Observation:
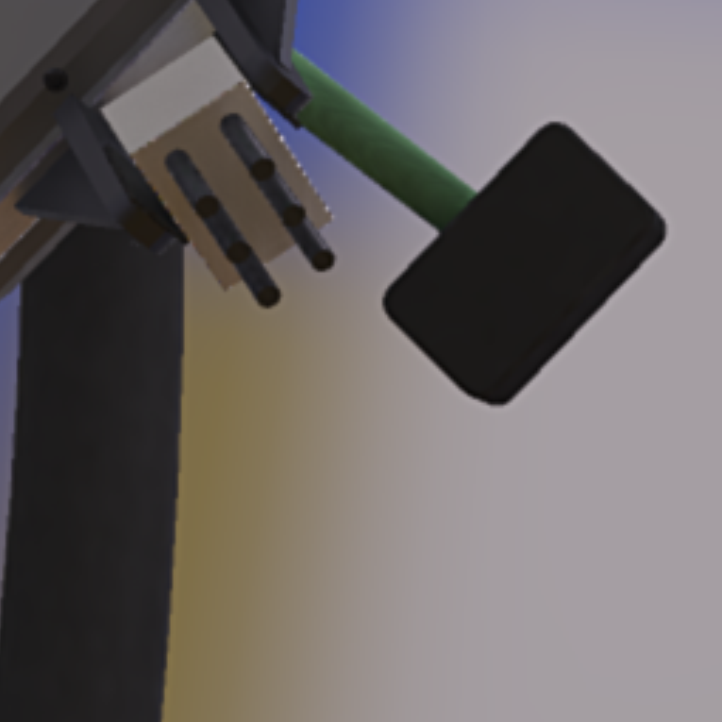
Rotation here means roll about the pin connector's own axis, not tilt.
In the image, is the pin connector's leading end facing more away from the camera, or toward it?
toward
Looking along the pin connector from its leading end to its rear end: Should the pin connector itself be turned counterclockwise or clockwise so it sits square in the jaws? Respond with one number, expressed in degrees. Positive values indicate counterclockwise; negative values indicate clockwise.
+15
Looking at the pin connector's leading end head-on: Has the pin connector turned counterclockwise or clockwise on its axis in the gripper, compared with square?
clockwise
